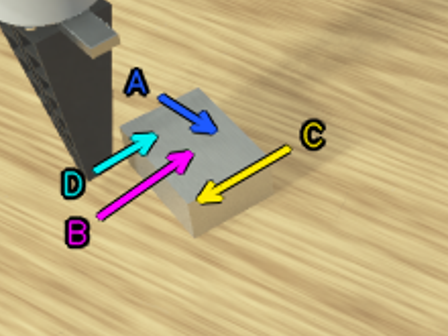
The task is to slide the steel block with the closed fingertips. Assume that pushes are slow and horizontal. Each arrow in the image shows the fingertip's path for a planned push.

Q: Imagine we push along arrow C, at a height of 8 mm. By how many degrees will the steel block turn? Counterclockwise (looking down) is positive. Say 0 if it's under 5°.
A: -48
